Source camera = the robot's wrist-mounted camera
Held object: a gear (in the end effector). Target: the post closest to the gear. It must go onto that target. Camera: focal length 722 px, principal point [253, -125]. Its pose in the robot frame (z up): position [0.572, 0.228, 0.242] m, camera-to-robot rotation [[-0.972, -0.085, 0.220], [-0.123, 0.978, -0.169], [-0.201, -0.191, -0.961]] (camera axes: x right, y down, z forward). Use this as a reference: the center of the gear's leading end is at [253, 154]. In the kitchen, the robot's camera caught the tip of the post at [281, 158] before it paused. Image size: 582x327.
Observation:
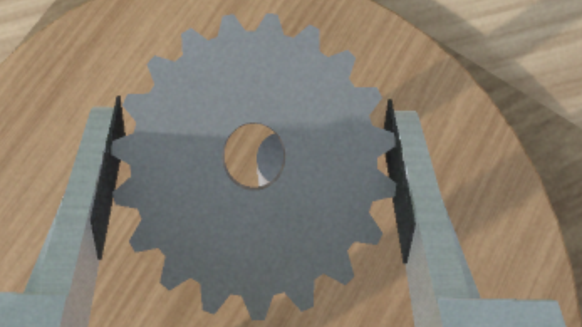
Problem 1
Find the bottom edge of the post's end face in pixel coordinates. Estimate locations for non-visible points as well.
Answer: [281, 185]
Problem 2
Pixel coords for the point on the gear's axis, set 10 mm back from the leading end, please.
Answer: [253, 156]
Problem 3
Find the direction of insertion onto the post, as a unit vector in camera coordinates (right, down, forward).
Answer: [0.01, 0.46, 0.89]
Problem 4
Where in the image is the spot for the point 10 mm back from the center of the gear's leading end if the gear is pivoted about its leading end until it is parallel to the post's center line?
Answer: [253, 148]
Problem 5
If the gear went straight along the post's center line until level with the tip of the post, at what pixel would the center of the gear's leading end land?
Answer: [254, 159]
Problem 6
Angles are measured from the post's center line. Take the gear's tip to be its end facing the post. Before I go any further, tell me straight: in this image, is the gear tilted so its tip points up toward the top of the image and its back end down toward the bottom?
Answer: Yes
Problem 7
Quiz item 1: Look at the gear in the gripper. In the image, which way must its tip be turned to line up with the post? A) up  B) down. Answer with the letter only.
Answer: B
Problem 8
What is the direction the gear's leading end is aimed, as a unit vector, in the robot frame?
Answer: [0.18, 0.17, -0.97]
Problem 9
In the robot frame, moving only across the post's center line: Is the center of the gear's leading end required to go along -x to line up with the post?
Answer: Yes
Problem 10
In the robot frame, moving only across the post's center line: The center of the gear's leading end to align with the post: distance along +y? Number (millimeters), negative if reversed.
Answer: -1
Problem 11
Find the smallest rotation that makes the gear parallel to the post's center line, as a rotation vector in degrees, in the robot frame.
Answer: [7, 2, 2]
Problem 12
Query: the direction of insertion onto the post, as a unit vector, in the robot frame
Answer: [0.14, 0.30, -0.94]
